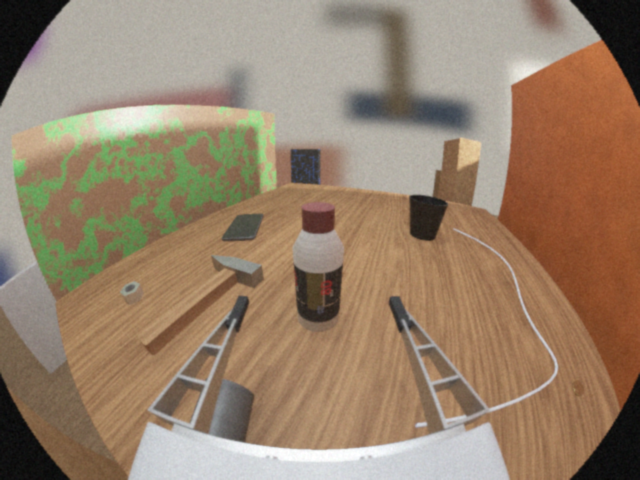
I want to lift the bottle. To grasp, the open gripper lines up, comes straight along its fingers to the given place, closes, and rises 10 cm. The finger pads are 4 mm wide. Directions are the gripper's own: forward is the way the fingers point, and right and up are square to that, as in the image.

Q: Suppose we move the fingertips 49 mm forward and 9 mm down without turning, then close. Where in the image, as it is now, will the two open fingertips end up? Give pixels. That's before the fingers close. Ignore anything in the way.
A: (264, 272) and (373, 272)

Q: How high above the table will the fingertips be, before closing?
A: 64 mm

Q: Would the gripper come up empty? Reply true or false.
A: false

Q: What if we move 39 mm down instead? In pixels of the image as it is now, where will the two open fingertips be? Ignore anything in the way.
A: (258, 333) and (379, 333)

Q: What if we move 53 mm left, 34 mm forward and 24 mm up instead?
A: (199, 248) and (316, 250)

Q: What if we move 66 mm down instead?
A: (263, 351) and (374, 351)

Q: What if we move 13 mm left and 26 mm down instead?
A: (240, 321) and (367, 324)

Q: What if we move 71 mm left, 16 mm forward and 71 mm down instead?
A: (205, 334) and (299, 343)

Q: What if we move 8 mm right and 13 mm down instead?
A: (262, 312) and (395, 311)

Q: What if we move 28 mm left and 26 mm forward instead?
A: (226, 277) and (347, 279)

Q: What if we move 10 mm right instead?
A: (262, 300) and (401, 298)
